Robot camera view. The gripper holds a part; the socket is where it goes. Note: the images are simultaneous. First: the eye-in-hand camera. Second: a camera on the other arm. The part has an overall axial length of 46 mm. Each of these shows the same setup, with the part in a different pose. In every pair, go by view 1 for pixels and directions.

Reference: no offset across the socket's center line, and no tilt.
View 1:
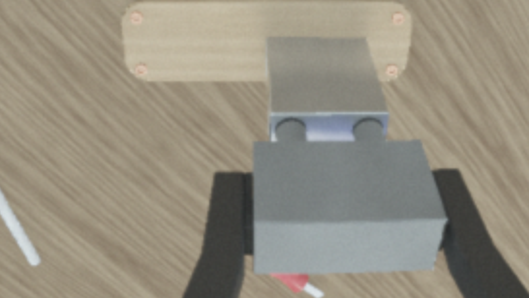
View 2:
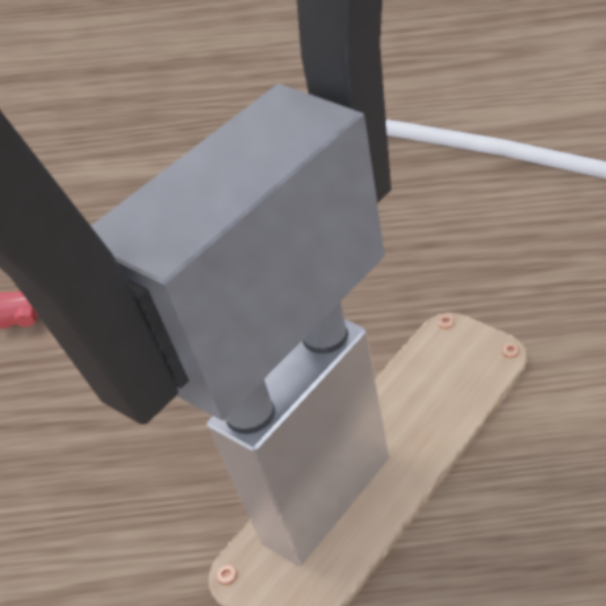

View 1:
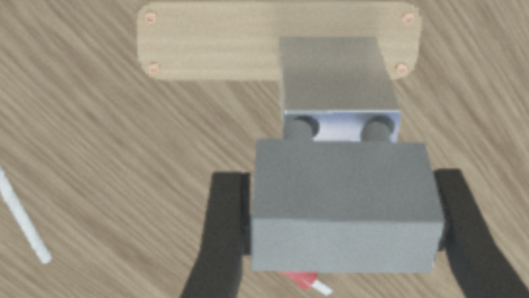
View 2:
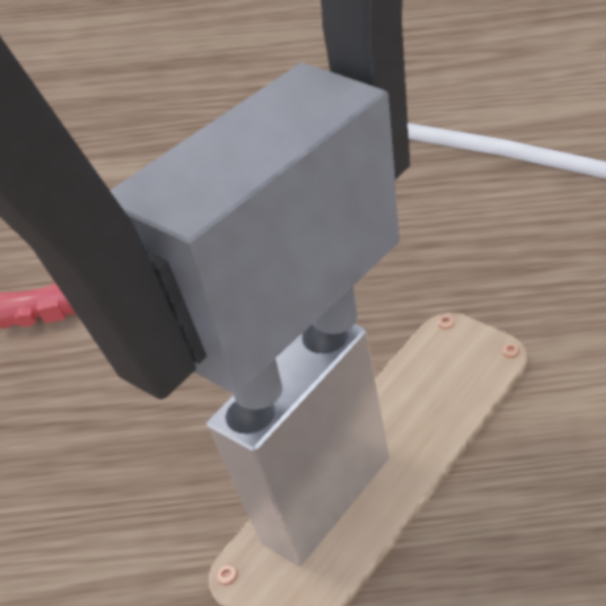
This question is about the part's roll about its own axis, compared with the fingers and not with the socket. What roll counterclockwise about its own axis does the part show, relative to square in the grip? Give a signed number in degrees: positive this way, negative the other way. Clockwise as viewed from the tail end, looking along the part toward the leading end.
0

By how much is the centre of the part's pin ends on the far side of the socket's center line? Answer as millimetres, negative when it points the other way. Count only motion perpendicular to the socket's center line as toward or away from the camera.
-1.8

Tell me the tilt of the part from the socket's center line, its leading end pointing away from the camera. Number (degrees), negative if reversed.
1
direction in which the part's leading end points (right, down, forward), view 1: [0.05, -0.54, 0.84]

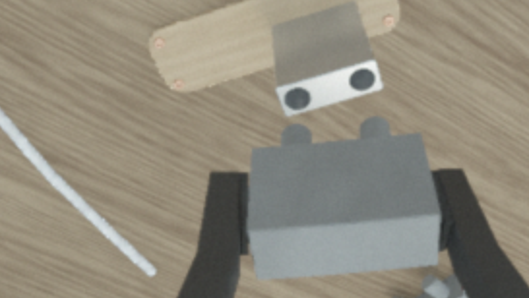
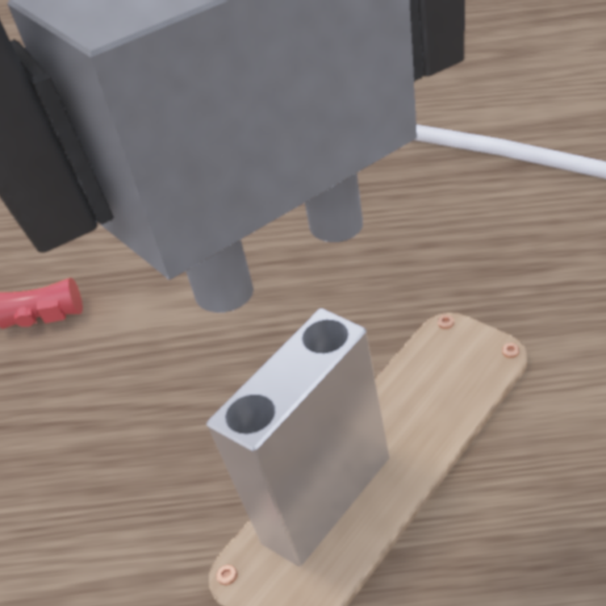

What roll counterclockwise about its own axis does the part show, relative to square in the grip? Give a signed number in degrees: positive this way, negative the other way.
8

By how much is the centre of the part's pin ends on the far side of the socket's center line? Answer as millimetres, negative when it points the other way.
-7.1

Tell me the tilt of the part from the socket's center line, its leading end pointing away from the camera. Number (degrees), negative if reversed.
0
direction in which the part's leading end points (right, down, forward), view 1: [0.05, -0.55, 0.83]
